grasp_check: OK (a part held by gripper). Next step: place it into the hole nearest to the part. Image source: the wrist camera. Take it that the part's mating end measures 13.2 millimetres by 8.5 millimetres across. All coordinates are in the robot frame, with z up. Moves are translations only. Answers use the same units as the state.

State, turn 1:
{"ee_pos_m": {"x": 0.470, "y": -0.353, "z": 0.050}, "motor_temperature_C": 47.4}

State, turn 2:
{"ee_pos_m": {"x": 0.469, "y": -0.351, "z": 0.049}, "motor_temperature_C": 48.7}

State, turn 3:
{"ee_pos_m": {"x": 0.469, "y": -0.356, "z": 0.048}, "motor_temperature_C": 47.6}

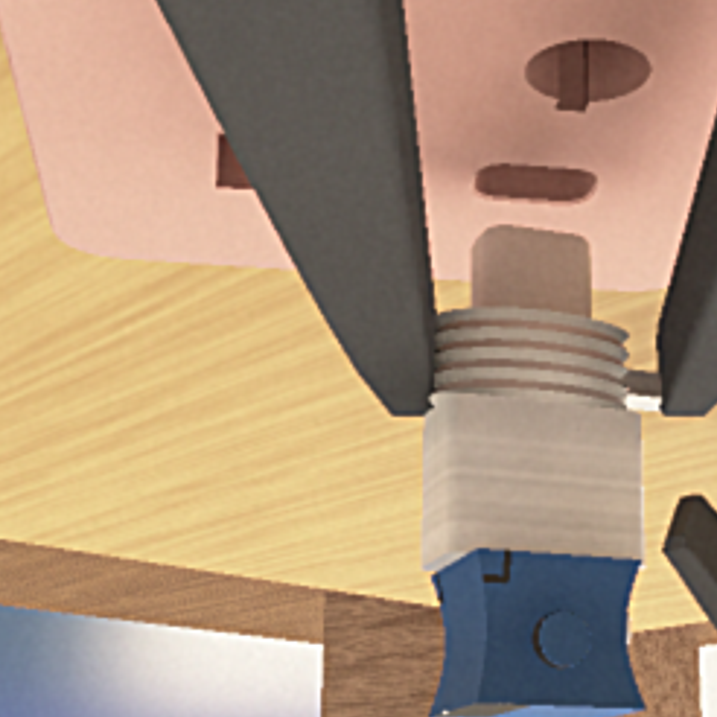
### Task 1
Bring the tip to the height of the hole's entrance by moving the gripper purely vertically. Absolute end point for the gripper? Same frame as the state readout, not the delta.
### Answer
{"x": 0.469, "y": -0.356, "z": 0.040}

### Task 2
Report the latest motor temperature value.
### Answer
47.6 C

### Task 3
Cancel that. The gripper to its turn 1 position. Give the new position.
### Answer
{"x": 0.470, "y": -0.353, "z": 0.050}
